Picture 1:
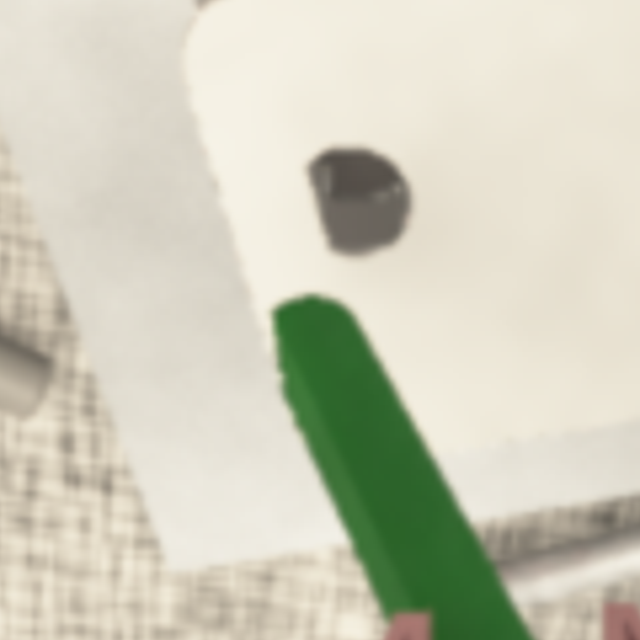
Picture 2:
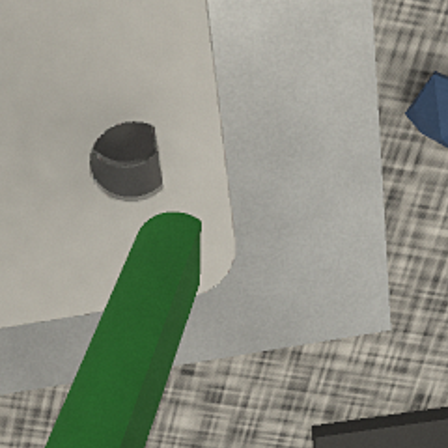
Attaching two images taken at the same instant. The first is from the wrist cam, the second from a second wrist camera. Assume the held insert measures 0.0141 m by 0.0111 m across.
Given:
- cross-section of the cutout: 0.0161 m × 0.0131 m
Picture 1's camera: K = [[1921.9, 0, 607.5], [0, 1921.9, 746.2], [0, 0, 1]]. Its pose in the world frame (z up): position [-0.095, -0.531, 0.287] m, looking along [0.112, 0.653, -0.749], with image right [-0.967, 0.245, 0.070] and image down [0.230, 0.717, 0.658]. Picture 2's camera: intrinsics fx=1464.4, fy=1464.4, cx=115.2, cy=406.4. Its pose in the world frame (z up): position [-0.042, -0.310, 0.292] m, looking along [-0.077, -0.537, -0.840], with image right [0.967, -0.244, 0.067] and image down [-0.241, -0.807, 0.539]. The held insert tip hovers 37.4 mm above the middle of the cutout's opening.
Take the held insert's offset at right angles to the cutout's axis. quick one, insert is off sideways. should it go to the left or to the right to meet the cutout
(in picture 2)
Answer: to the left

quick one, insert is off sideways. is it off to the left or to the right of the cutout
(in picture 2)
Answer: to the right

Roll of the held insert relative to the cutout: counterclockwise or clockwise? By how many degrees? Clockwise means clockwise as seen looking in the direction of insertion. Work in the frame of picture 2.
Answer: 8° clockwise

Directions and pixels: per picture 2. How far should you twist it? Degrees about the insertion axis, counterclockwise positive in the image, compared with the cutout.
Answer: +8

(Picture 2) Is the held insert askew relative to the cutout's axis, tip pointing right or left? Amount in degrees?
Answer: 16° right
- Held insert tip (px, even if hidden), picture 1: (306, 344)
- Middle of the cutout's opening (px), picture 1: (352, 202)
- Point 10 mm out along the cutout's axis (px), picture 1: (350, 235)
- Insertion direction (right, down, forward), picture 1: [-0.07, -0.66, 0.75]
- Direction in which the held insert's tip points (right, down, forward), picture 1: [-0.34, -0.60, 0.72]
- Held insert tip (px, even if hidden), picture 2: (177, 248)
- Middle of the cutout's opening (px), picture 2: (132, 162)
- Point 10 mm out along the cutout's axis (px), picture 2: (137, 184)
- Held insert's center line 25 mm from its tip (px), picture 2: (149, 323)
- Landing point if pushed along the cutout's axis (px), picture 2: (156, 158)
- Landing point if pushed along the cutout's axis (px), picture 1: (319, 208)
